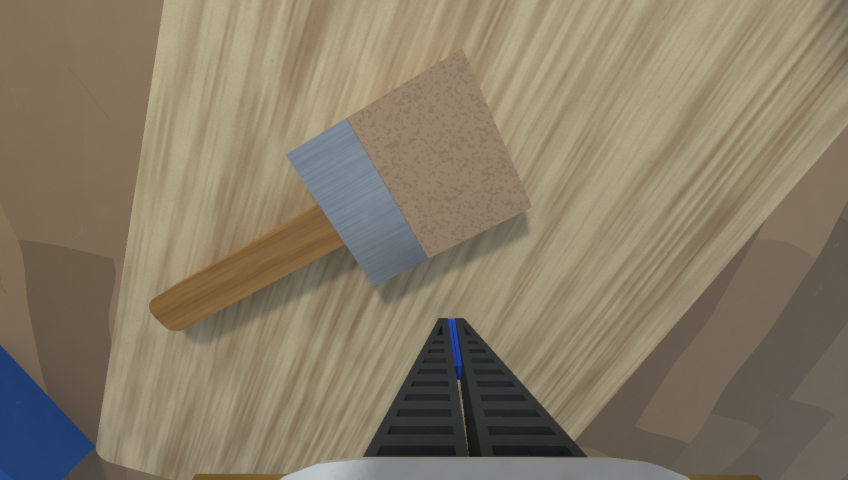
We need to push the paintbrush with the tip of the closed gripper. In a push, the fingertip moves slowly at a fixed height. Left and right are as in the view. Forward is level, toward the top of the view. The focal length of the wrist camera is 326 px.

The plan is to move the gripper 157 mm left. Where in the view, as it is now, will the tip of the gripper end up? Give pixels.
[113, 325]

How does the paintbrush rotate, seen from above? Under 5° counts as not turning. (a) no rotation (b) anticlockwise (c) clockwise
a
